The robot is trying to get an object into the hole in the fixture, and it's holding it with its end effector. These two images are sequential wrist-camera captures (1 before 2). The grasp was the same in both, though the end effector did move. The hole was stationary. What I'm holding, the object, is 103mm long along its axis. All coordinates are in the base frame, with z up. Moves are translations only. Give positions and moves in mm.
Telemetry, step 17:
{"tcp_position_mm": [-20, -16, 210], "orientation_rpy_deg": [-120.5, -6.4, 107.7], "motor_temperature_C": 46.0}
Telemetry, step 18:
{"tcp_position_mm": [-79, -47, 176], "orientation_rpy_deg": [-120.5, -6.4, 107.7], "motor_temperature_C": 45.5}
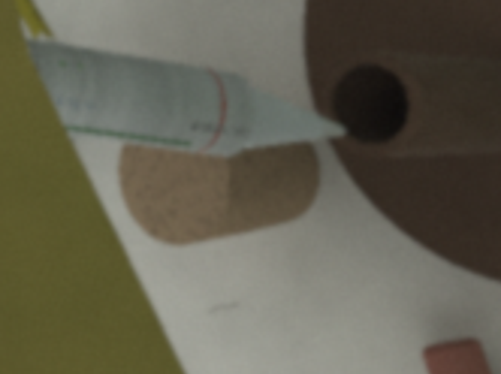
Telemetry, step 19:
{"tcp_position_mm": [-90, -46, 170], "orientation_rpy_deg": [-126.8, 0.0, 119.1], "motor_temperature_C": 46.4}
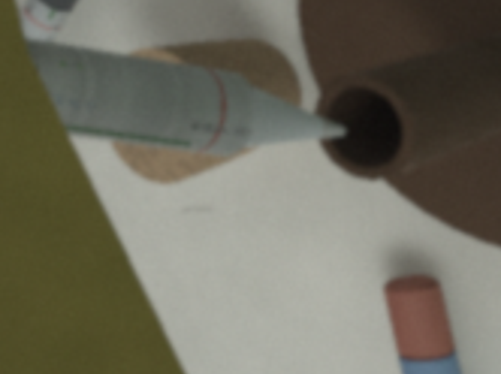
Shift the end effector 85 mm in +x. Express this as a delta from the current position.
[85, 0, 0]
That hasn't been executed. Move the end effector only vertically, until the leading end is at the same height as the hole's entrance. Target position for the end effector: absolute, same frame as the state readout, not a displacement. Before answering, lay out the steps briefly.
Now at [-90, -46, 170]
Move by [0, 0, -8]
x: -90 + 0 = -90
y: -46 + 0 = -46
z: 170 - 8 = 162
So: [-90, -46, 162]
